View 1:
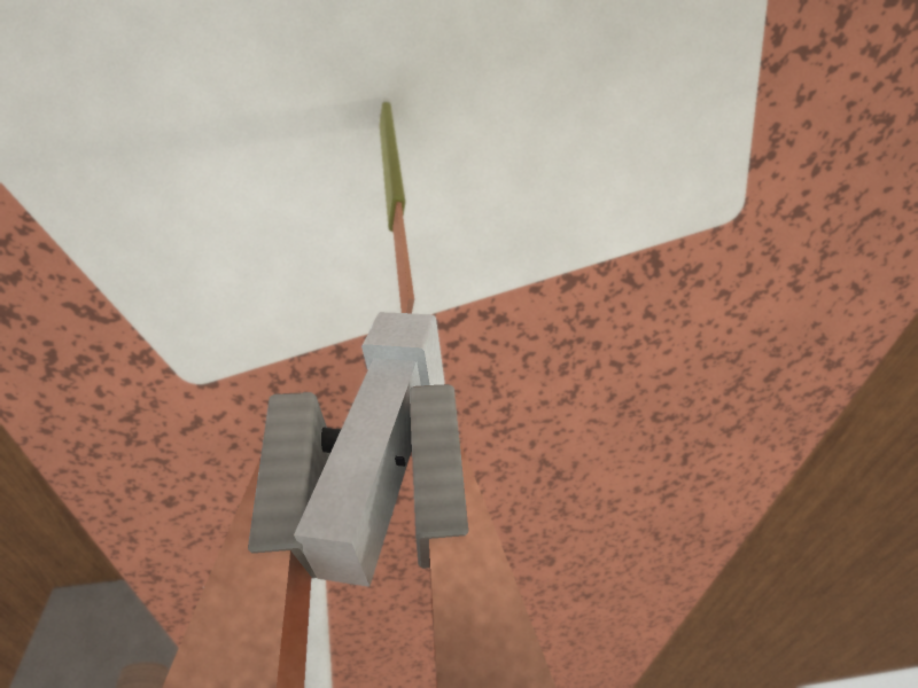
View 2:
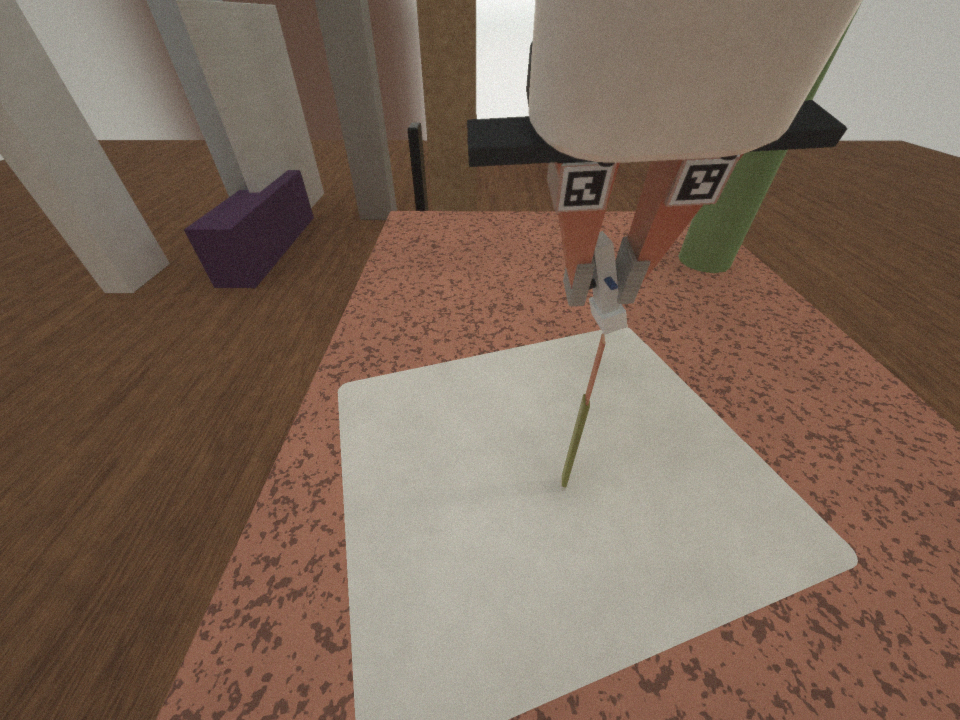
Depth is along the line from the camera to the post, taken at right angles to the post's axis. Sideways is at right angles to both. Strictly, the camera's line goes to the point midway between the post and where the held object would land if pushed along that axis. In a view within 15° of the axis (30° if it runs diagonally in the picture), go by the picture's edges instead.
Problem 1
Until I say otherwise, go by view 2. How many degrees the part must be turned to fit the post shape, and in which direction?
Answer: 16.7° clockwise

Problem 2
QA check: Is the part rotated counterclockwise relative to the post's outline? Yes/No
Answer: Yes

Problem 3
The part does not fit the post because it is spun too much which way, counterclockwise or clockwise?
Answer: counterclockwise

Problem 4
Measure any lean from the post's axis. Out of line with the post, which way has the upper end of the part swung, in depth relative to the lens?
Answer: Toward the lens

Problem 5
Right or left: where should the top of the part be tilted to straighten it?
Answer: right

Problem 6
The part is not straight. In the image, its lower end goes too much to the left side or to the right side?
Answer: right

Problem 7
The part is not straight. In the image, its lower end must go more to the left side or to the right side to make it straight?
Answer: left

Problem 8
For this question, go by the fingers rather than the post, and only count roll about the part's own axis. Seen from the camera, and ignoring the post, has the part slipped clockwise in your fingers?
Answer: No

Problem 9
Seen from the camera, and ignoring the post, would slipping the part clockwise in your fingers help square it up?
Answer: Yes

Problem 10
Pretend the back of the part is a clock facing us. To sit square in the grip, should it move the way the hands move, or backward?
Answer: It should move the way the hands move, 5.7°.
